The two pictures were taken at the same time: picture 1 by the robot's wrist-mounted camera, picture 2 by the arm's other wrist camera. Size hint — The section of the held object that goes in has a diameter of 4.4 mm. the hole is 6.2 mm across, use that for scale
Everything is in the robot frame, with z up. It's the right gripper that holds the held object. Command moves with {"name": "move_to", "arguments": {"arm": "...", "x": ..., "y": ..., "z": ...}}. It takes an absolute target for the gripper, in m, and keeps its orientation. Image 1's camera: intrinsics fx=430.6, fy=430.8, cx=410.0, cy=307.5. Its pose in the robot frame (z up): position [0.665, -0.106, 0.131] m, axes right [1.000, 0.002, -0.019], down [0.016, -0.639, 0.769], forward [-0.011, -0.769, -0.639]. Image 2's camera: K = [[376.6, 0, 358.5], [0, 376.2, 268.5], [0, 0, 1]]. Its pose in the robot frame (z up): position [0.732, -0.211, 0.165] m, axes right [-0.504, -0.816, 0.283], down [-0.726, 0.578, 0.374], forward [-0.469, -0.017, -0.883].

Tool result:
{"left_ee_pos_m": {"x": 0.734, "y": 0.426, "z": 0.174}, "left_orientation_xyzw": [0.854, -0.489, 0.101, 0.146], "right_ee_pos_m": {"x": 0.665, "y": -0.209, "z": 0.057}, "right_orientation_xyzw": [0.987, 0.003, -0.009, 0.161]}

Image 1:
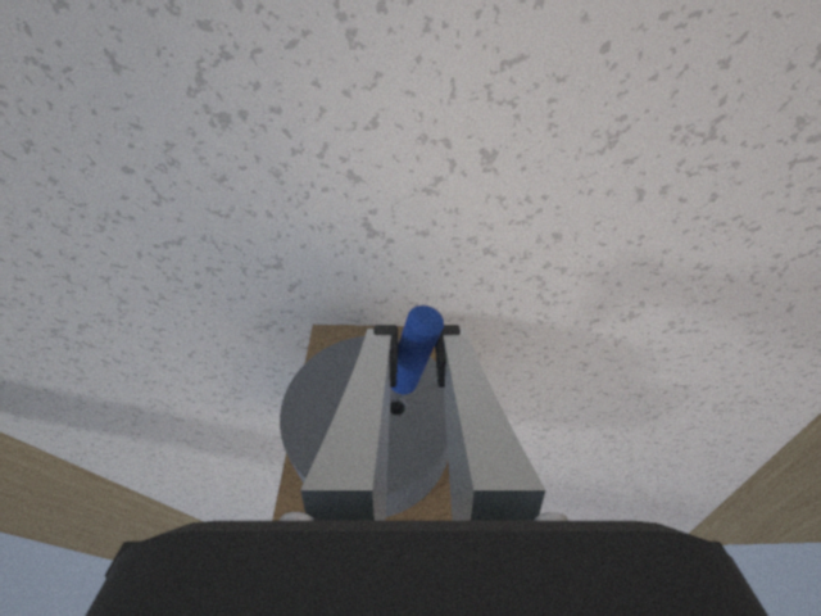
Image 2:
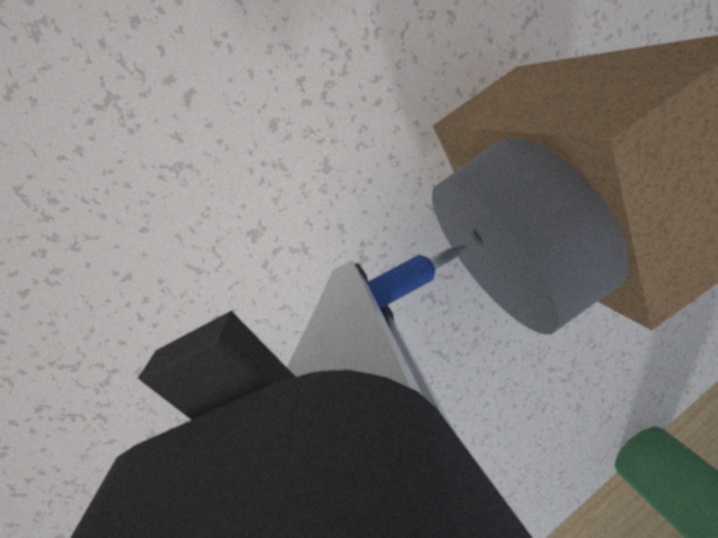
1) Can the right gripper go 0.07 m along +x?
{"name": "move_to", "arguments": {"arm": "right", "x": 0.735, "y": -0.209, "z": 0.057}}
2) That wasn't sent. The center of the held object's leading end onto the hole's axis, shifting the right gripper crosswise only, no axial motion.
{"name": "move_to", "arguments": {"arm": "right", "x": 0.666, "y": -0.209, "z": 0.057}}
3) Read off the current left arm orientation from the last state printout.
[0.854, -0.489, 0.101, 0.146]
